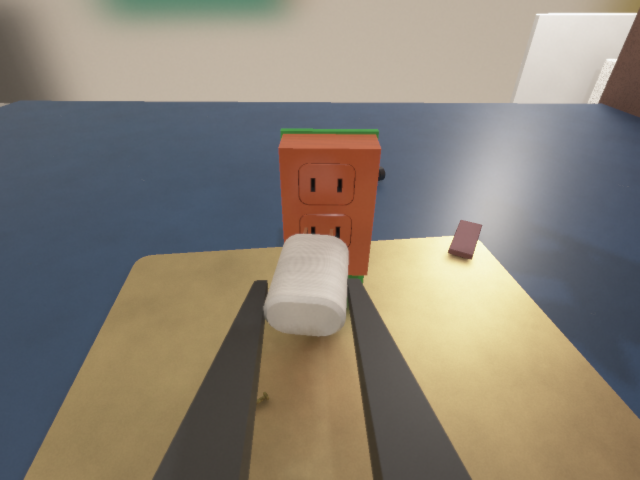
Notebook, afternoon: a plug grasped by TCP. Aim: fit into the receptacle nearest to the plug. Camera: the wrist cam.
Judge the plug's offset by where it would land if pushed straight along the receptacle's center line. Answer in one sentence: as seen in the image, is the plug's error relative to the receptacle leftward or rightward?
Its error is leftward.

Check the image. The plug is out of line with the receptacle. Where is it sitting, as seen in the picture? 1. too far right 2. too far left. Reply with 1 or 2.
2

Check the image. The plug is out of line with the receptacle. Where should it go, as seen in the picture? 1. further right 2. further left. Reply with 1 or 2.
1

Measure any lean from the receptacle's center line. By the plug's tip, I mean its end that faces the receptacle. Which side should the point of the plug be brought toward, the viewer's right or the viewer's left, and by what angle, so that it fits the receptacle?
The viewer's left, 4°

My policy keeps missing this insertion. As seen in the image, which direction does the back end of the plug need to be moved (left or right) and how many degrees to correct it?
Right, 4 degrees

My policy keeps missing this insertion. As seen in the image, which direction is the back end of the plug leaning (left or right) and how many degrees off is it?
Left, 4 degrees

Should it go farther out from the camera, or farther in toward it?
Farther out from the camera, 3.1 mm.
